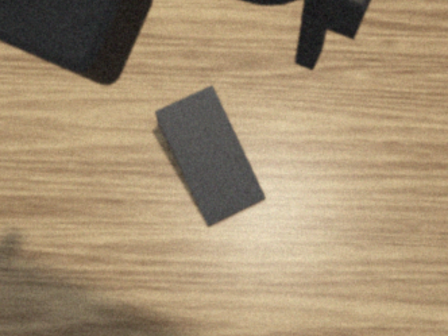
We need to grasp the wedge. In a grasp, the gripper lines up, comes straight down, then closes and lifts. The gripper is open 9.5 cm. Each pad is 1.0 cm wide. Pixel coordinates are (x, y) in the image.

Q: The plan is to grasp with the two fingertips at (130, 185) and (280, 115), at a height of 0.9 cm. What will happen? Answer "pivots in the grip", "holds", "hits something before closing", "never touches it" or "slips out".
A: holds
